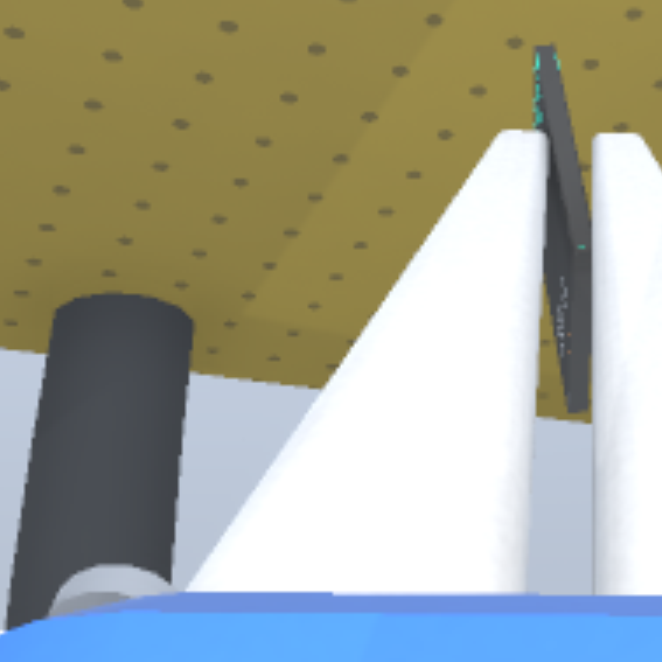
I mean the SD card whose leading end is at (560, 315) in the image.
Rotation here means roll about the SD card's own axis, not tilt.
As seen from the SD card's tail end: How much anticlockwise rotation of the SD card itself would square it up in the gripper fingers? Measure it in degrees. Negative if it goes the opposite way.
-10.3

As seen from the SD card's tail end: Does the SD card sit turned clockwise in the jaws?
No

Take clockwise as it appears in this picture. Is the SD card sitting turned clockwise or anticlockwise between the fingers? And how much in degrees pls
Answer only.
10.3° anticlockwise

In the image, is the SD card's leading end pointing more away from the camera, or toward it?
Away

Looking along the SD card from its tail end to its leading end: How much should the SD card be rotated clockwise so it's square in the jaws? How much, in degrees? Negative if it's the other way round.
10.3
